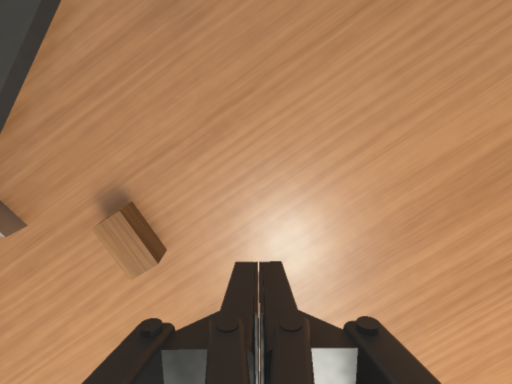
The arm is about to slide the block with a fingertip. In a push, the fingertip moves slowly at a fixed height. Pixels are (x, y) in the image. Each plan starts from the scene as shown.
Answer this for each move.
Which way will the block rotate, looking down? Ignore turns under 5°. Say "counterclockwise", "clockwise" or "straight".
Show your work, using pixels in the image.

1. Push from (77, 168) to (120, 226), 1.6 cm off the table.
Center of mass: (131, 239)
The line of the push goes through the center of mass.
That leaves almost no lever to turn it.
Answer: straight

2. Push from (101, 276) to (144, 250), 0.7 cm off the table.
Center of mass: (131, 239)
Looking along the push, its line passes 1.4 cm right of the center of mass.
Pushing on the right turns it counterclockwise.
Answer: counterclockwise

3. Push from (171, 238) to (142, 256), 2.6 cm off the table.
Center of mass: (131, 239)
Looking along the push, its line passes 1.5 cm left of the center of mass.
Pushing on the left turns it clockwise.
Answer: clockwise
